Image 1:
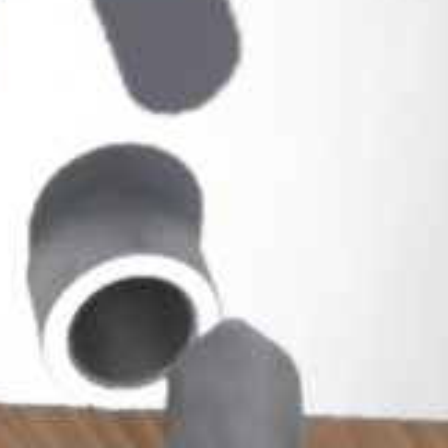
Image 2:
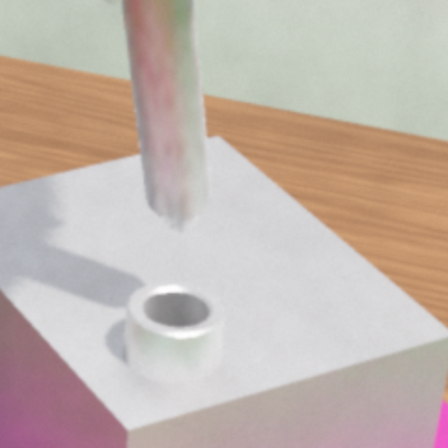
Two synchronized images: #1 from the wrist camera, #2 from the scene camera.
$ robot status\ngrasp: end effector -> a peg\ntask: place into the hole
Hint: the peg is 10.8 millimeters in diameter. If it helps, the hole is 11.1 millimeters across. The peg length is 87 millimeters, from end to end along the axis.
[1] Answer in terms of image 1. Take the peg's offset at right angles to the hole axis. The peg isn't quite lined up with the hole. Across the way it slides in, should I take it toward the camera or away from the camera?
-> away

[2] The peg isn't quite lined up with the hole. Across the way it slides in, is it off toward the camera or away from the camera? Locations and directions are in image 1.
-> toward

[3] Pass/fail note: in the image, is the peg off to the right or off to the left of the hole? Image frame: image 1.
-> Off to the right

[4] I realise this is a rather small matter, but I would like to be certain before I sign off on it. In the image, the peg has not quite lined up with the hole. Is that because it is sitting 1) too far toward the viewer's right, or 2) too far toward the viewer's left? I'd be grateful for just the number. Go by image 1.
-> 1

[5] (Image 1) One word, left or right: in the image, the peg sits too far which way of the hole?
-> right

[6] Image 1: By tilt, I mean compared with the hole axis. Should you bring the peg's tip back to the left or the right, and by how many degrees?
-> The left, 12.0°

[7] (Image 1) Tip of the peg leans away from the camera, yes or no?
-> Yes

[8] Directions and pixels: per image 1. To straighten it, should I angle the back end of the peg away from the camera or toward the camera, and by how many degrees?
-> Away from the camera, 3.6 degrees
